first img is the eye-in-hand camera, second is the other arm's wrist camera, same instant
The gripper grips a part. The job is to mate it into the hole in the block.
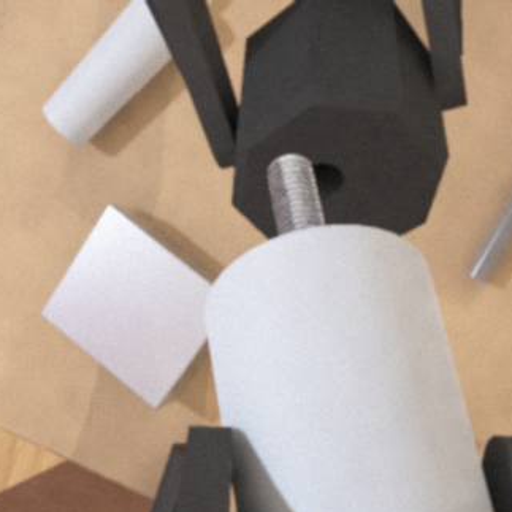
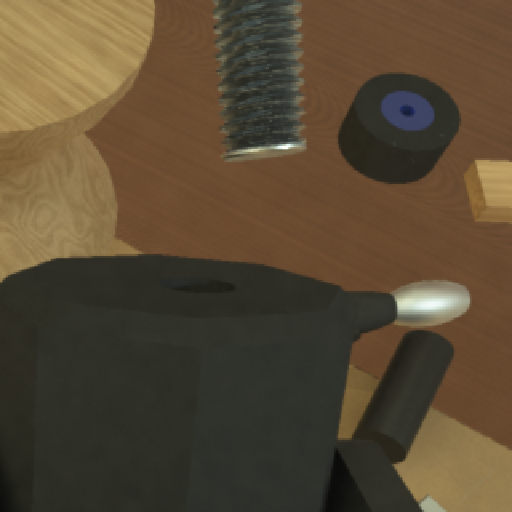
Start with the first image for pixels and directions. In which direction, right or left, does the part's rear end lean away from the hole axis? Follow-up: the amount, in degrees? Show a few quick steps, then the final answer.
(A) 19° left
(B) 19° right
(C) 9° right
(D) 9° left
Tip at [289, 170]
30 mm back along its center line: [328, 358]
If it were straight, that would be at [285, 345]
The difference has a component of 43.8 px right
At about 9.03 px/mm, that's 43.8 / 9.03 = 4.9 mm
Its rear end leans asin(4.9 / 30) = 9° that way, so its tip points left
Answer: C

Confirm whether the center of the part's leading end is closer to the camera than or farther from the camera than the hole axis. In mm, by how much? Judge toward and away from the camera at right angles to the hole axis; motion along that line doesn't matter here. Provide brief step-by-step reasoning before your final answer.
The first image: tip at [289, 170], hole at [321, 182]
The second image: tip at [263, 155], hole at [197, 285]
Let g be the gap along the axis, d the offset away from the first image's camera, and s the offset to the right in the first image
s ≈ -4.5 mm
In the first image it looks -1.7 mm out along the axis: 0.63 g + 0.78 d + 0.02 s = -1.7
In the second image it looks 9.3 mm out along the axis: 0.98 g + 0.18 d + 0.01 s = 9.3
Solving: g = 11.6 mm, d = -11.5 mm
Answer: 11.5 mm closer

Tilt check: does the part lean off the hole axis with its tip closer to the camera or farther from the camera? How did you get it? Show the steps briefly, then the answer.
Tip at [289, 170]
30 mm back along its center line: [328, 358]
If it were straight, that would be at [285, 345]
The difference has a component of 17.9 px farther from the camera
At about 5.75 px/mm, that's 17.9 / 5.75 = 3.1 mm
Its rear end leans asin(3.1 / 30) = 6° that way, so its tip points closer to the camera
Answer: closer

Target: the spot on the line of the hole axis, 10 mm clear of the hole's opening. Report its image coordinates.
[321, 227]

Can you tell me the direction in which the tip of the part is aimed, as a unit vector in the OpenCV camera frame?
[-0.11, -0.85, 0.52]

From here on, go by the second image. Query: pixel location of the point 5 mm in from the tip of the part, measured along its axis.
[260, 81]

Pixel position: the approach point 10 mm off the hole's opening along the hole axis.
[208, 168]

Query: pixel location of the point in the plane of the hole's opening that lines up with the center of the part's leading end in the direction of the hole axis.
[244, 317]

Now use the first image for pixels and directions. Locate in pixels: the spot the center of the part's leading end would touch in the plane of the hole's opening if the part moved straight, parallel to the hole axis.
[290, 117]
